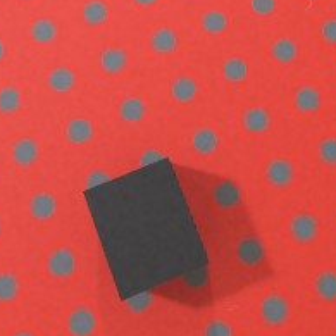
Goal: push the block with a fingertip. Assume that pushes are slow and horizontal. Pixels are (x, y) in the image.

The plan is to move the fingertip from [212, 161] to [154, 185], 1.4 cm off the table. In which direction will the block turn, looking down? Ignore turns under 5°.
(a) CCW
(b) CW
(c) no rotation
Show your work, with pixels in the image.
In the image, it goes mostly left.
The center of mass is at [148, 224].
The push's line passes above the center of mass.
Pushing left, above the center of mass, turns it counterclockwise.
Answer: a
